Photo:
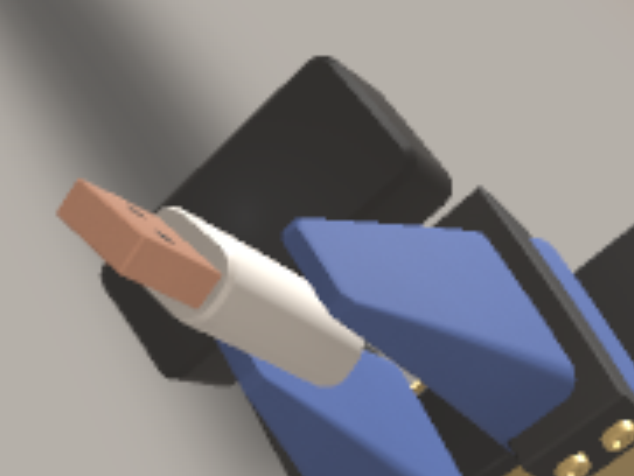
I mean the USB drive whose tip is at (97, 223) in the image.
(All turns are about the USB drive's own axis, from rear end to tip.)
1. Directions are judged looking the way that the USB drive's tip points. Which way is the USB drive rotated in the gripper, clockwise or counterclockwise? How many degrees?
Clockwise, 14.4 degrees
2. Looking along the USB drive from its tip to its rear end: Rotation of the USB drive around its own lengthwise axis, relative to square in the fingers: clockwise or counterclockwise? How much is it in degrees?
Counterclockwise, 14.4 degrees
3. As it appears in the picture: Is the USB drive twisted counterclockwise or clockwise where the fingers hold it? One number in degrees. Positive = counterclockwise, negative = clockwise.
14.4
